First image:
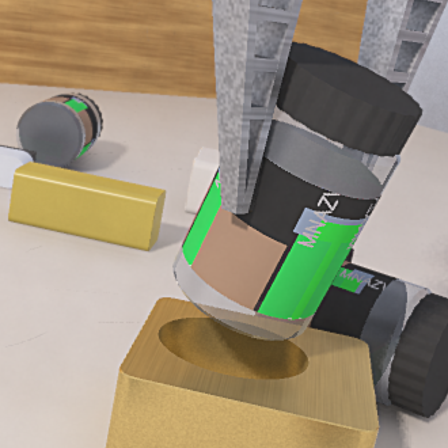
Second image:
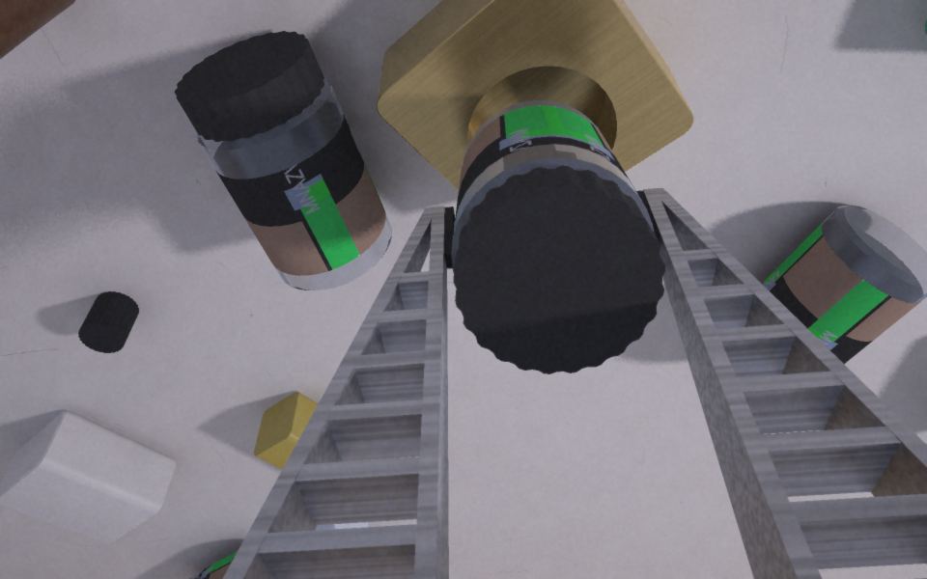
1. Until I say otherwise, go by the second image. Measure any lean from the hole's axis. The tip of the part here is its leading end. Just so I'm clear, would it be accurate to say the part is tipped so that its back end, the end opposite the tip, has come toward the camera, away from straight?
Yes
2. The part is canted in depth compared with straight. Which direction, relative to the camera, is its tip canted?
Away from the camera
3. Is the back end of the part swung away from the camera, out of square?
No
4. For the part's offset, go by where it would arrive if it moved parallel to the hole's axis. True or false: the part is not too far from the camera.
False
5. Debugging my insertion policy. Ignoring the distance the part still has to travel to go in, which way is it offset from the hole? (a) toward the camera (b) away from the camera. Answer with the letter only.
b
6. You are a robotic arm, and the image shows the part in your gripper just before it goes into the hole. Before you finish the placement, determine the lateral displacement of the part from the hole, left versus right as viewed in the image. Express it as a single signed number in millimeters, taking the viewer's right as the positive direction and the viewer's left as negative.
-3.6 mm
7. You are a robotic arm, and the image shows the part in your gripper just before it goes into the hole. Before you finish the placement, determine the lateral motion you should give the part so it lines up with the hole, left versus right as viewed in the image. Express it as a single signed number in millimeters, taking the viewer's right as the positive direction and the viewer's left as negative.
+3.6 mm
